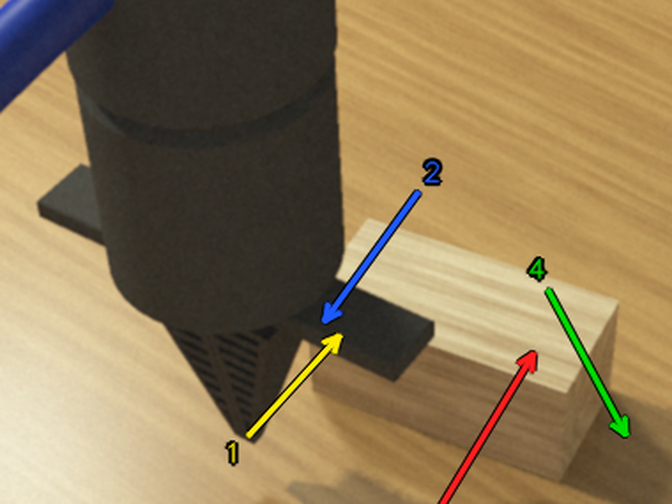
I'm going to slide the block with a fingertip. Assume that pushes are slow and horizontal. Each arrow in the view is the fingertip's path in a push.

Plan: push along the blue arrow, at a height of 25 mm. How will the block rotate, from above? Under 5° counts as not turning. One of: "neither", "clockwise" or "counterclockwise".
counterclockwise
